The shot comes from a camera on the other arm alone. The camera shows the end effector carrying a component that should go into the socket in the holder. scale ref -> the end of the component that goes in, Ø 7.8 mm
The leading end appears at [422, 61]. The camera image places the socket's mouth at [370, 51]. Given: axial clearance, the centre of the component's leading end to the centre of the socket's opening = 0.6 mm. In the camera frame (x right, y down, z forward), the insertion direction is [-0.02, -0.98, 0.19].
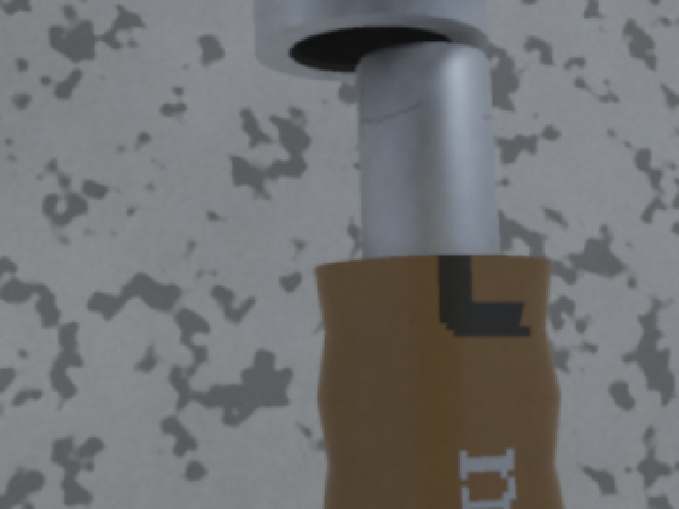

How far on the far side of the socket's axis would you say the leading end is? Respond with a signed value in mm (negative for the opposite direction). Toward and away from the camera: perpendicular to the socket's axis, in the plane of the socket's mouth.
0.6
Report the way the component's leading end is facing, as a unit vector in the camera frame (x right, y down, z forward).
[-0.02, -0.98, 0.19]
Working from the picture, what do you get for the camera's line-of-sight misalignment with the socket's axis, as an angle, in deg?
73
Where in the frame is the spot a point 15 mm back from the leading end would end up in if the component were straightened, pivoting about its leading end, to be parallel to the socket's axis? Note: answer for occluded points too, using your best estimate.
[433, 318]
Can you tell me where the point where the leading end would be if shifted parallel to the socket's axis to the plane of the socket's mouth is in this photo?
[421, 51]
